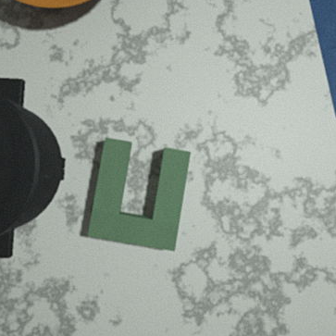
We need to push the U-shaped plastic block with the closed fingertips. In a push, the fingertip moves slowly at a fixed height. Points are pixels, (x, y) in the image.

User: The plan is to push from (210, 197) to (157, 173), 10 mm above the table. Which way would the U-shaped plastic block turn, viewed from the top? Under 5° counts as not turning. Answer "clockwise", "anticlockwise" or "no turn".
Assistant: anticlockwise
